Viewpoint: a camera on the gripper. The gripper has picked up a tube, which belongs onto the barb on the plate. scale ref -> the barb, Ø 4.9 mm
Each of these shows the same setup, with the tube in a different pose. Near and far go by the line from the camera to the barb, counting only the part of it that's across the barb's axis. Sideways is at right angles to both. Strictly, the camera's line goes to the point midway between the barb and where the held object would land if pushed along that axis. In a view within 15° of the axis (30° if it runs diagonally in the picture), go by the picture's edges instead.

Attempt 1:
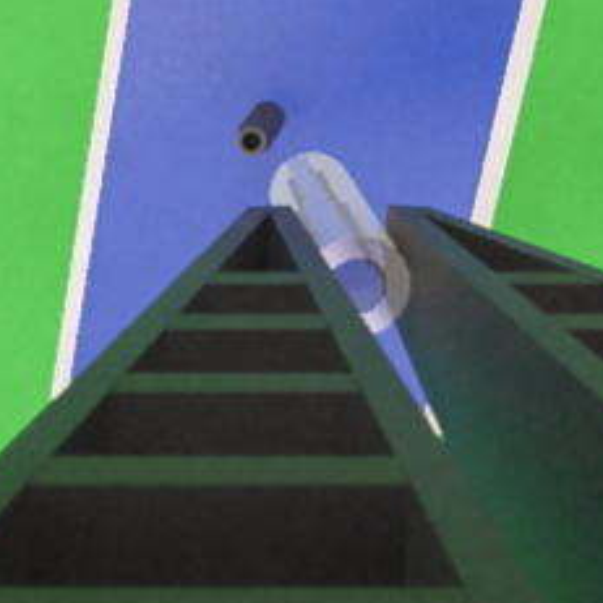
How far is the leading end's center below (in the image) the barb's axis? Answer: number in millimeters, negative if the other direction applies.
3
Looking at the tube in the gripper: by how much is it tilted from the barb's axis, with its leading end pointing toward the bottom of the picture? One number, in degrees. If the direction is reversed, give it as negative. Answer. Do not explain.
-2
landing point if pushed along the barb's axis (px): (318, 169)

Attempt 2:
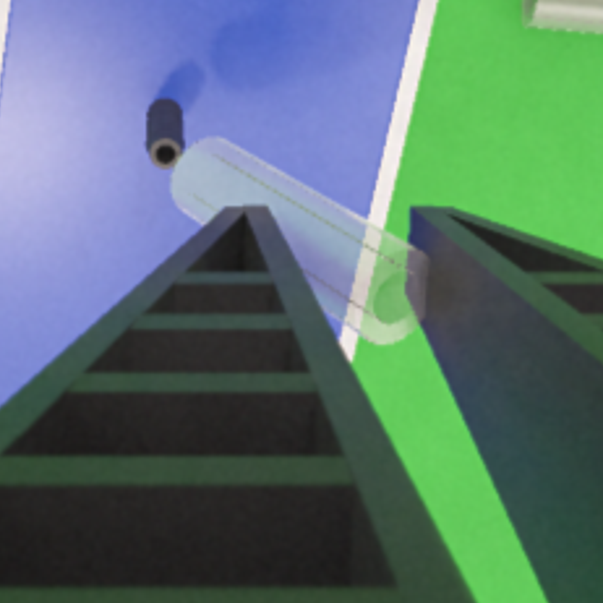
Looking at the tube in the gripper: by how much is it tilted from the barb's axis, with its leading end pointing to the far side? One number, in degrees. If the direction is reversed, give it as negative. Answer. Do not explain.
-7
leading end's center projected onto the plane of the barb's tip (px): (202, 154)

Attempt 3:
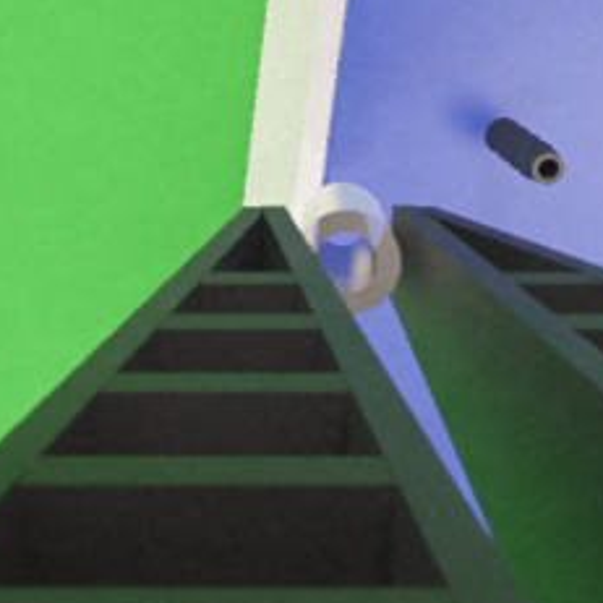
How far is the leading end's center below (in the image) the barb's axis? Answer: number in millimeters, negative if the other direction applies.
6
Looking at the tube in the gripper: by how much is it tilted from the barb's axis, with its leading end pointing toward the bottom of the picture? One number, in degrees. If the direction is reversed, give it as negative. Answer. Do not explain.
10
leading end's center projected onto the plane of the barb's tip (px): (340, 218)

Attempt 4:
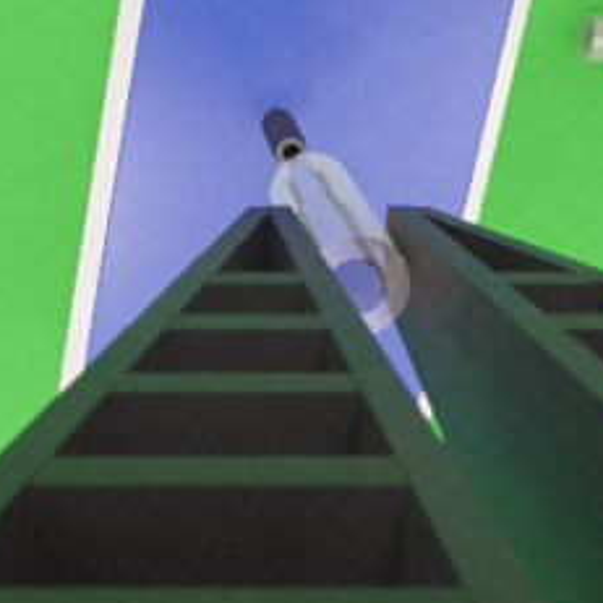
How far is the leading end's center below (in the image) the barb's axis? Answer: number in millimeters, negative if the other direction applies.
0
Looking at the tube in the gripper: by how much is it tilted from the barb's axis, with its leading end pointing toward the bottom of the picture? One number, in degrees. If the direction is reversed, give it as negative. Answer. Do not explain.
0
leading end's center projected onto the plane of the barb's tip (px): (291, 152)

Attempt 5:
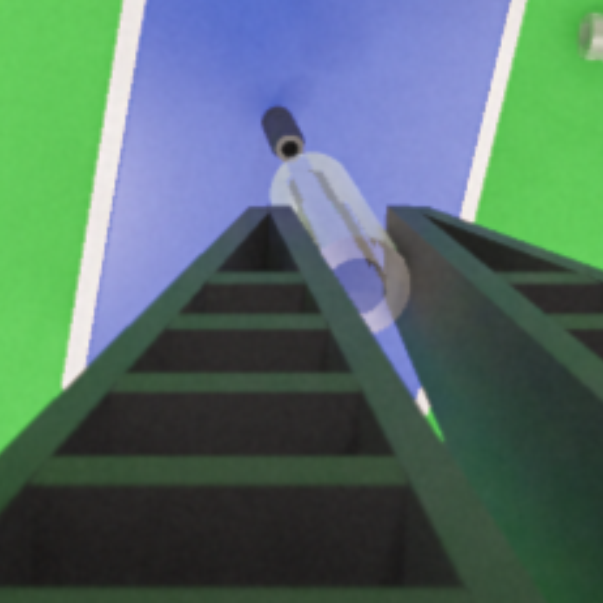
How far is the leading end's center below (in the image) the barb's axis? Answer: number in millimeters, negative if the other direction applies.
0
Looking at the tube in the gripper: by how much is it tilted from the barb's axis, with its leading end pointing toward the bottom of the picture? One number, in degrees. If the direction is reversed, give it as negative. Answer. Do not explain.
0
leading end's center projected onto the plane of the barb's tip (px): (290, 148)

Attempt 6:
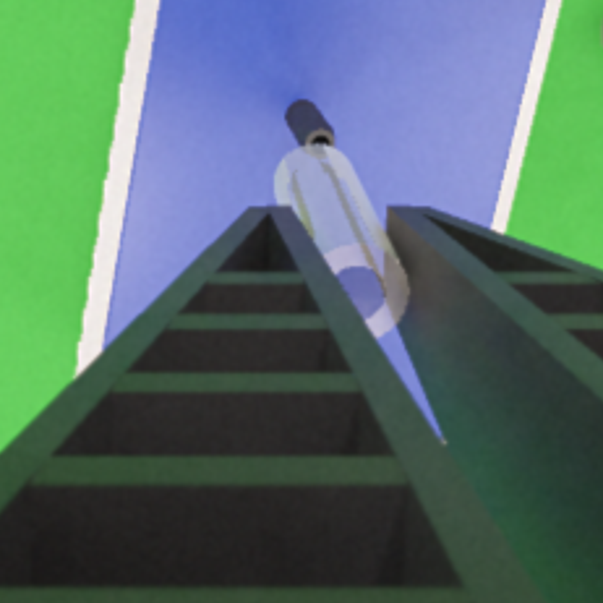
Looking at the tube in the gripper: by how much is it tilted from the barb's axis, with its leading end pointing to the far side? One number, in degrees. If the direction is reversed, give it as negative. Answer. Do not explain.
-2
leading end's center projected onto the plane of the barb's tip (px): (299, 156)

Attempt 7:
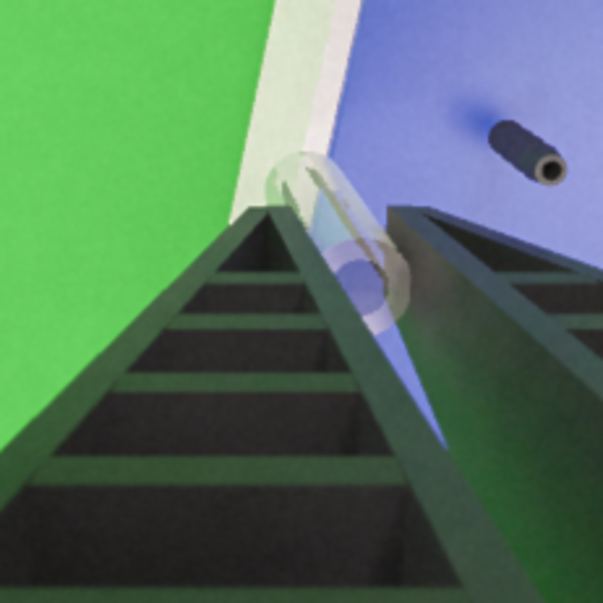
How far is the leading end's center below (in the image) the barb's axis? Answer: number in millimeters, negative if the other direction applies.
1
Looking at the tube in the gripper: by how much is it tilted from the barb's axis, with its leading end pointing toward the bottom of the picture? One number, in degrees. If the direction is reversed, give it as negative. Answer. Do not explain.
-1
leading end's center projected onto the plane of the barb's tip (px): (301, 183)

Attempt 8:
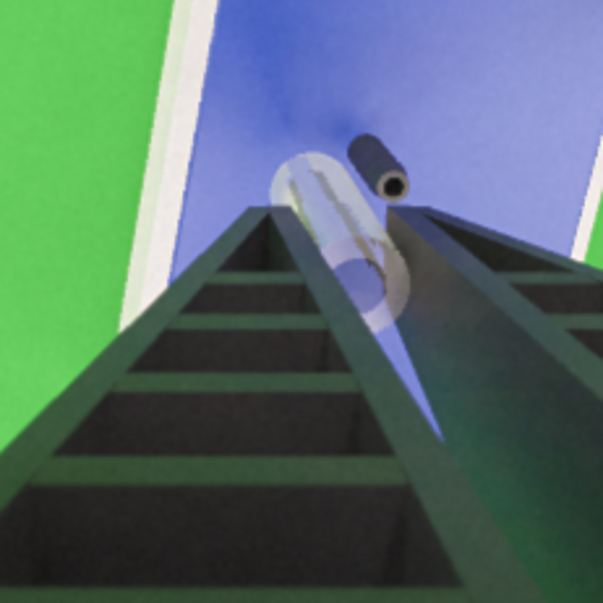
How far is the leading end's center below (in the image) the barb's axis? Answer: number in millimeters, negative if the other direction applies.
0
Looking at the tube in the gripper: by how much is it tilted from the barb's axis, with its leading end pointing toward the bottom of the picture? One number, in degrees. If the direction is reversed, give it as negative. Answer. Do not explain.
0
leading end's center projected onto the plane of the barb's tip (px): (309, 189)
